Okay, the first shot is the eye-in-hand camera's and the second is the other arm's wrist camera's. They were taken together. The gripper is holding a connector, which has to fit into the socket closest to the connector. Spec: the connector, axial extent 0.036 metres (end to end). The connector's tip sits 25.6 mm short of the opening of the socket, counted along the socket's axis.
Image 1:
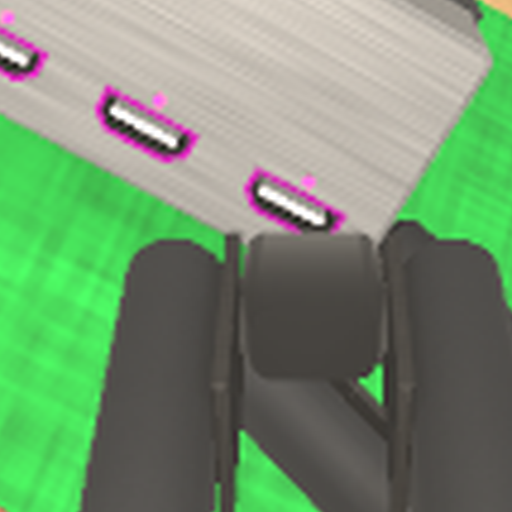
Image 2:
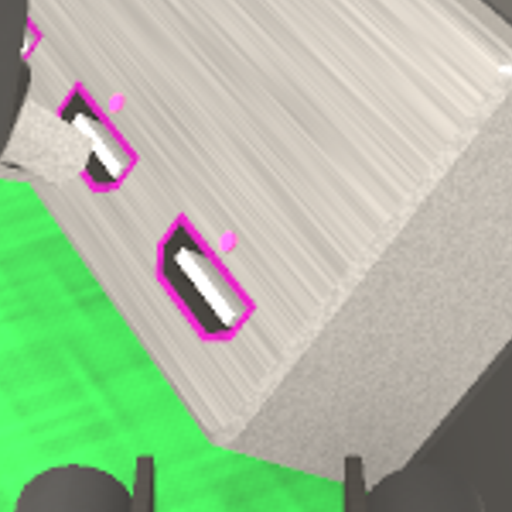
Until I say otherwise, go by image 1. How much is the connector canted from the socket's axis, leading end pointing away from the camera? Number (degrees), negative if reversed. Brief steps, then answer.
If it were straight, the connector would be seen about 23° from end-on
It's seen about 18° from end-on
Its back end leans 23 - 18 = 5° towards the camera, so its leading end points away from the camera
So: 5
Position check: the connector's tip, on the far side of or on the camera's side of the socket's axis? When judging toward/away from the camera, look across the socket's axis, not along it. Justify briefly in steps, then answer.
Image 1: leading end at (310, 247), socket at (291, 208)
Image 2: leading end at (35, 159), socket at (198, 283)
Let g be the gap along the axis, d the offset away from image 1's camera, and s the offset to the right in image 1
s ≈ 2.9 mm
In image 1 it looks 5.3 mm out along the axis: 0.37 g + 0.93 d - 0.02 s = 5.3
In image 2 it looks 17.0 mm out along the axis: 0.73 g - 0.07 d - 0.68 s = 17.0
Solving: g = 25.6 mm, d = -4.4 mm
So: camera's side
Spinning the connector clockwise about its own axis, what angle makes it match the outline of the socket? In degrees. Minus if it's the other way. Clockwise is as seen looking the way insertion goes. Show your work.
Across its leading end, its midline runs from (259, 247) to (361, 247)
Matched to the socket, that would run from (266, 223) to (354, 271)
So it's rolled about 30° counterclockwise
So: 30
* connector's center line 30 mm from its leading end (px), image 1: (313, 326)
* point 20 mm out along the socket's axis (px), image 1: (289, 260)
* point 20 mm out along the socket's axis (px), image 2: (48, 224)
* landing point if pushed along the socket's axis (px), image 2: (231, 243)
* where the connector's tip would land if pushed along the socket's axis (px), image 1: (311, 181)
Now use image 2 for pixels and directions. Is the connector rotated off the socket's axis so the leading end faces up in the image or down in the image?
down
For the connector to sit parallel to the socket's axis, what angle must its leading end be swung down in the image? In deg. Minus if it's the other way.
-6
